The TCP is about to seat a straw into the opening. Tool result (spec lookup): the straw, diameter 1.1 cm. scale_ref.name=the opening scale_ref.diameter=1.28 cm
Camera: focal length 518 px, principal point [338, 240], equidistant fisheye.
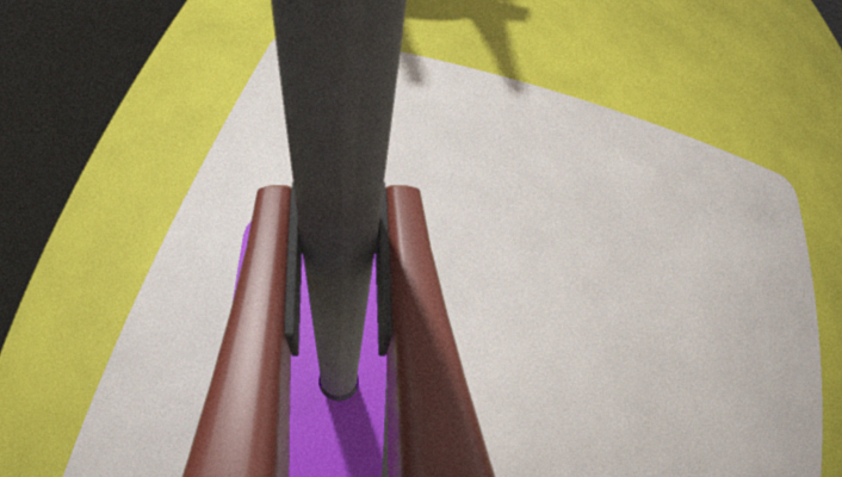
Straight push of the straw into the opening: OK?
Yes. It's lined up and straight, so slide it straight in.
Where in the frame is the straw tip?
[338, 378]
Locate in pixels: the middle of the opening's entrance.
[338, 381]
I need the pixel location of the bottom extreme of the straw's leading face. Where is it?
[338, 395]
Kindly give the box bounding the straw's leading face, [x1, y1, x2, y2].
[320, 361, 356, 395]
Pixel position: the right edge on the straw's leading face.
[356, 378]
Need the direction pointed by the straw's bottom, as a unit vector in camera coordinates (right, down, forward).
[0.00, 0.47, 0.88]
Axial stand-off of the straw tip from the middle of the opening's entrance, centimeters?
Can't tell exactly from nearly end-on: probably 0.00 to 0.80 cm. A side view would settle it.
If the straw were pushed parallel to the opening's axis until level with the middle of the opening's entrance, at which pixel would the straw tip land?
[338, 381]
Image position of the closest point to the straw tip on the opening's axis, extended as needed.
[338, 378]
